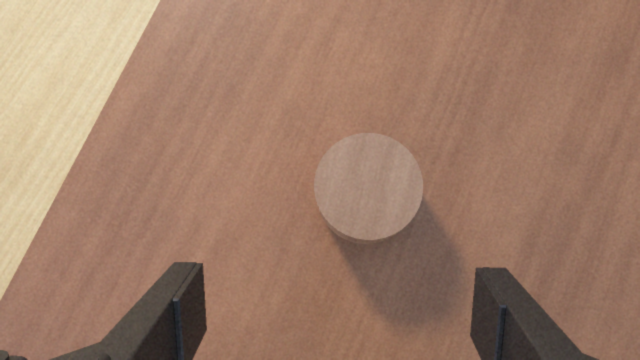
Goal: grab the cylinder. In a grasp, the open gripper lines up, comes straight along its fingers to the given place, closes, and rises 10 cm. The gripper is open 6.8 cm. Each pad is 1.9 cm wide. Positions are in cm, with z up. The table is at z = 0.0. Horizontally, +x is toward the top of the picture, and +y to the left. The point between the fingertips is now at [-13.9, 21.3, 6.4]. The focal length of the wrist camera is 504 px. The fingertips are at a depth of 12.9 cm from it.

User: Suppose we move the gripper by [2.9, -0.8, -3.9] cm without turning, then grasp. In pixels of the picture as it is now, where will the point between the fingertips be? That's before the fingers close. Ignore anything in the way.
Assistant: [360, 208]

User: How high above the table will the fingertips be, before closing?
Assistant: 2.5 cm

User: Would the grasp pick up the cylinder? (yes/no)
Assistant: no
